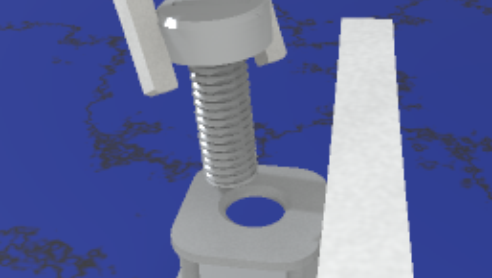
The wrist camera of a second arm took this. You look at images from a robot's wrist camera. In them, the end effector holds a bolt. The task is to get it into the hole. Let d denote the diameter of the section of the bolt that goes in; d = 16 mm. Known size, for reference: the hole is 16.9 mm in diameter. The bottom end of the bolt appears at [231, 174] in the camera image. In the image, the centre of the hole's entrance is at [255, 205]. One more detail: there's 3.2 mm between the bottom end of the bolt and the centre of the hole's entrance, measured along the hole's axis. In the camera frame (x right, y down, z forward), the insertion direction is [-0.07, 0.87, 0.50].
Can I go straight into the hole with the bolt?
No. Tilt the bolt's tail end 4.8° right, pivoting on its leading end. Shift the bolt 0.0064 m right and 0.0113 m closer to the camera. Then slide it straight in.

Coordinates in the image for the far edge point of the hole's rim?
[254, 188]

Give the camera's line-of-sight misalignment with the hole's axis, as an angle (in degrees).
55.1°

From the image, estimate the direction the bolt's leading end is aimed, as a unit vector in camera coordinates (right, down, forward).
[0.01, 0.86, 0.51]

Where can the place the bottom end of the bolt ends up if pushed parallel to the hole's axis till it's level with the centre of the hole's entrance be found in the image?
[231, 183]

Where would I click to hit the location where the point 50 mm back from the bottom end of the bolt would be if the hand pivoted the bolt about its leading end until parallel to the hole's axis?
[228, 9]
